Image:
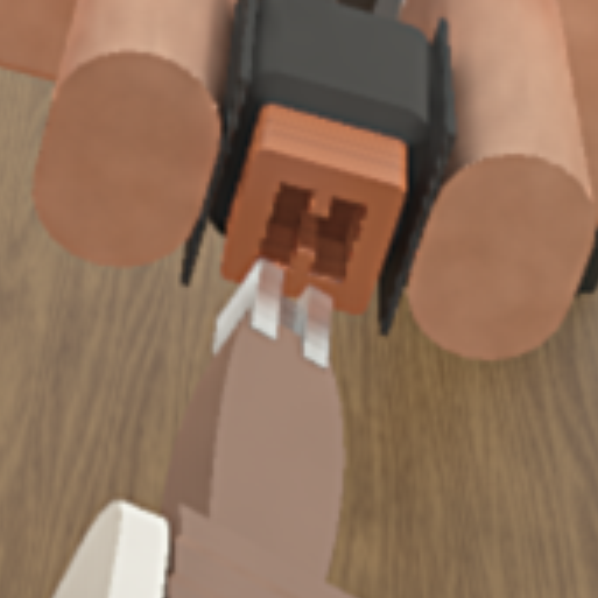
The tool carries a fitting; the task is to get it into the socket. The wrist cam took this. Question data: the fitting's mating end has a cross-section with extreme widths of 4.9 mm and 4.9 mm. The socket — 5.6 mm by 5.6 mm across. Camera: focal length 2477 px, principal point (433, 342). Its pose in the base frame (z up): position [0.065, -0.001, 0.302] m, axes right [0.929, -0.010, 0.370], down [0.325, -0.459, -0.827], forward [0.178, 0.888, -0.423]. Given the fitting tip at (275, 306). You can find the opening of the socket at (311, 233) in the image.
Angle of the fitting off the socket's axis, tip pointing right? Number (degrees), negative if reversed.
0

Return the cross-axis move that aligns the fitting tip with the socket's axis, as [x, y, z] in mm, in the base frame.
[1.5, 0.0, 0.8]

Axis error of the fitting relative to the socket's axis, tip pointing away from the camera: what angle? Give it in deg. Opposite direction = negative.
0

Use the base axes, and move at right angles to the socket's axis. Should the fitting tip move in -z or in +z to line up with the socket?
+z

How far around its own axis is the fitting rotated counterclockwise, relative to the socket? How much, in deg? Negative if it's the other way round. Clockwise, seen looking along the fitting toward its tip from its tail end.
-17

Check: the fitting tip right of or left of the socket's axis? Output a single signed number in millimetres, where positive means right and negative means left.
-1.7

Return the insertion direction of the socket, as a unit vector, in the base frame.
[0.00, 1.00, 0.05]
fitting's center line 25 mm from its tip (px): (245, 546)
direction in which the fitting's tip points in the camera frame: [0.00, -0.49, 0.87]
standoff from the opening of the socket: 9.1 mm
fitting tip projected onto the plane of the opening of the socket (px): (284, 235)
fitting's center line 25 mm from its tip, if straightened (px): (244, 547)
